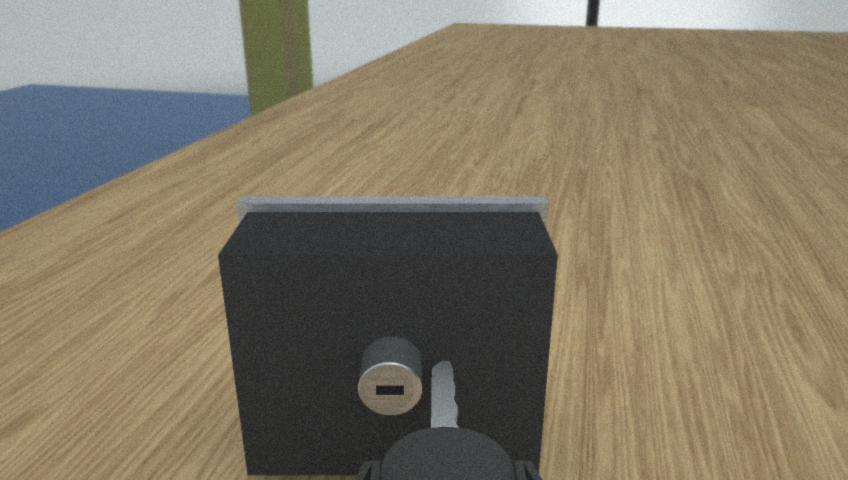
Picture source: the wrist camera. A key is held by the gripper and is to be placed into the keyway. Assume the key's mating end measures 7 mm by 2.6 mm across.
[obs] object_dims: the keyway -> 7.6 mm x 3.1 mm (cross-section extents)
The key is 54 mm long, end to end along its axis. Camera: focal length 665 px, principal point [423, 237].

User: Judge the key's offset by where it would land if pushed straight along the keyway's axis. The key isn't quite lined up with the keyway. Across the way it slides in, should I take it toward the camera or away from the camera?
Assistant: away

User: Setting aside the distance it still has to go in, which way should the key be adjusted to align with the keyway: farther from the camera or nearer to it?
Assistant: Farther

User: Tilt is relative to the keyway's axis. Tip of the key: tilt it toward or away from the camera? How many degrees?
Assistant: Away, 2°

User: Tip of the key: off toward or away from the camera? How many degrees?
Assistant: Toward, 2°
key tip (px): [445, 365]
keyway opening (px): [389, 390]
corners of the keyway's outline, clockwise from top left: [375, 385], [403, 385], [403, 394], [376, 394]
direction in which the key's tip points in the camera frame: [0.02, -0.42, 0.91]
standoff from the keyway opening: 2.2 mm
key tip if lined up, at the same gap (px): [389, 395]
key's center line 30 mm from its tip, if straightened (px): [449, 442]
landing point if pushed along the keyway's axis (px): [445, 360]
